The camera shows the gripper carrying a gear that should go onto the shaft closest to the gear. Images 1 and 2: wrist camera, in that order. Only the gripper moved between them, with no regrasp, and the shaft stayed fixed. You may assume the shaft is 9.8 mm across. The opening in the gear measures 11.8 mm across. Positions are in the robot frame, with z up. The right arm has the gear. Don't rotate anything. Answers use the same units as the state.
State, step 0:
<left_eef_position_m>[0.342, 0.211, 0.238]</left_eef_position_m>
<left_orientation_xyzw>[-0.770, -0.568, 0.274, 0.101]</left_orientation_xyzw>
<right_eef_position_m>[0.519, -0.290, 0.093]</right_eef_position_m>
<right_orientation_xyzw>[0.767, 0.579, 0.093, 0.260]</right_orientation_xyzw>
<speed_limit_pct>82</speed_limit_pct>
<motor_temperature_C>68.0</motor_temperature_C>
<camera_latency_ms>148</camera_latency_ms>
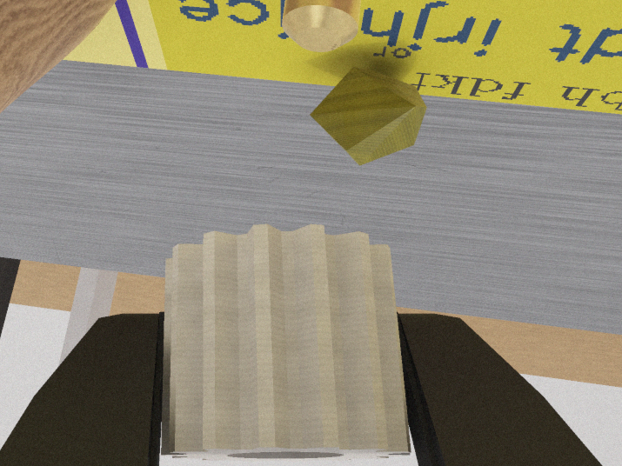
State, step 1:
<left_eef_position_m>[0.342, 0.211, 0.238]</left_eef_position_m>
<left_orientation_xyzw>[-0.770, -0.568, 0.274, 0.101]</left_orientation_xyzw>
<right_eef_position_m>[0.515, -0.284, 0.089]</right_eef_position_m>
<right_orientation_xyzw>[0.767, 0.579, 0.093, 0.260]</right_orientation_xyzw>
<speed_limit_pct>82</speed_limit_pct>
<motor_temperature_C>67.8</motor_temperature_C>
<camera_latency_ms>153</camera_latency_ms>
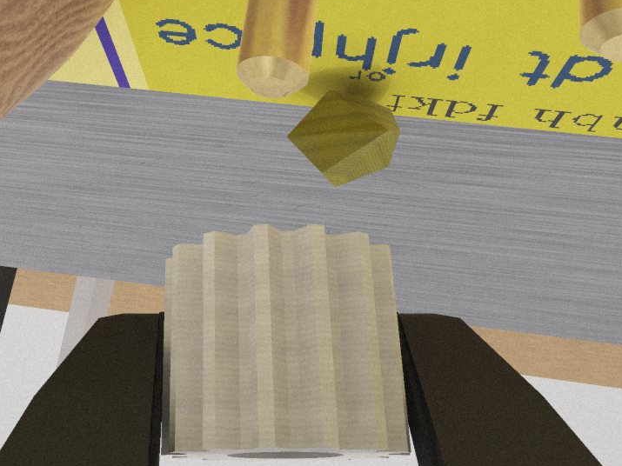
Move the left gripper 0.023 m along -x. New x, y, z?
[0.319, 0.211, 0.238]
